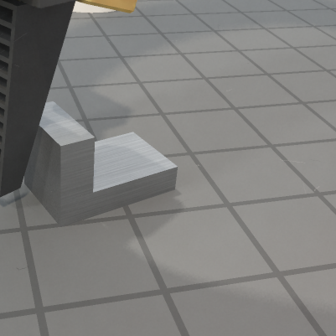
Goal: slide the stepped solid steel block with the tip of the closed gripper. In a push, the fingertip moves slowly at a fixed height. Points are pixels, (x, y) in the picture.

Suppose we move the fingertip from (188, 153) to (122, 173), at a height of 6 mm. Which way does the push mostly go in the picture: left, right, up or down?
left

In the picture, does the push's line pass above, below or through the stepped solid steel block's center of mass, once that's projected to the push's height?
Through it

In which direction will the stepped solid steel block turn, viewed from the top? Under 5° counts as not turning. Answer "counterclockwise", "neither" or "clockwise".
neither
